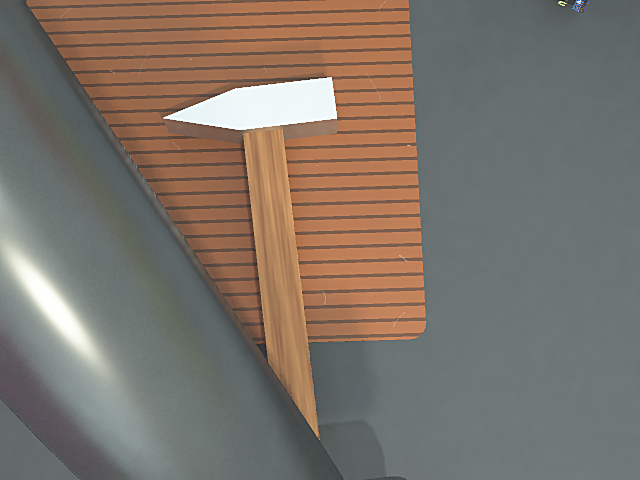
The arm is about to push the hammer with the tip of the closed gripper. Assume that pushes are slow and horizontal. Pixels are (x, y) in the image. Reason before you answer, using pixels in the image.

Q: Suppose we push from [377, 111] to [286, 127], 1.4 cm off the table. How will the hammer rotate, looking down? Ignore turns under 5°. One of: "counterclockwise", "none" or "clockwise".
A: Center of mass: [268, 132]
Looking along the push, its line passes 0.1 cm right of the center of mass.
That leaves almost no lever to turn it.
Answer: none
